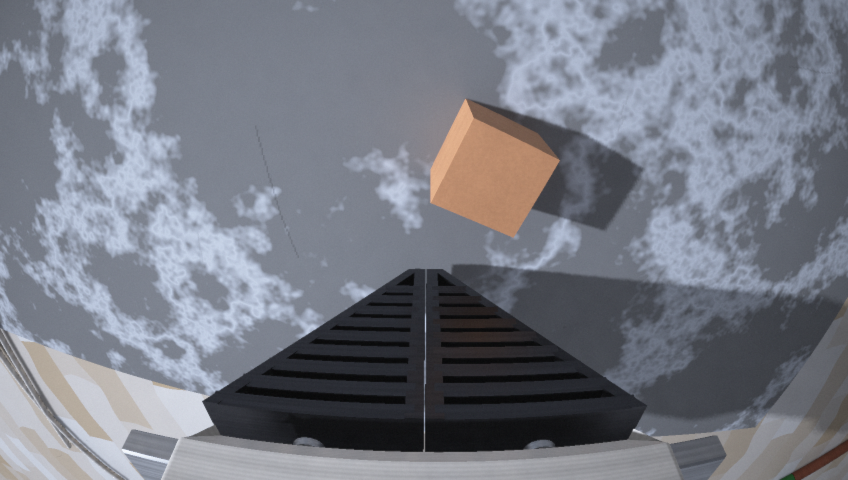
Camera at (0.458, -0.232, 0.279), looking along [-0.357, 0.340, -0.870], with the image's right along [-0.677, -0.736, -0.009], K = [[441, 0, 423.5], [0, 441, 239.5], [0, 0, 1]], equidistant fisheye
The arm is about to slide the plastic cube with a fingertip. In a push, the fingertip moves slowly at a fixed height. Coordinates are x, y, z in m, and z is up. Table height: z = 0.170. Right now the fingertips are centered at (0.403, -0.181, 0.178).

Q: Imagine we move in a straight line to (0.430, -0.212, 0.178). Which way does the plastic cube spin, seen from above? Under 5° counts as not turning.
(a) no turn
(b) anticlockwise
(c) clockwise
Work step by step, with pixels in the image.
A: The push goes from (425, 295) to (446, 156).
In the image, it goes mostly up.
The center of mass is at (489, 164).
The push's line passes left of the center of mass.
Pushing up, left of the center of mass, turns it clockwise.
Answer: c
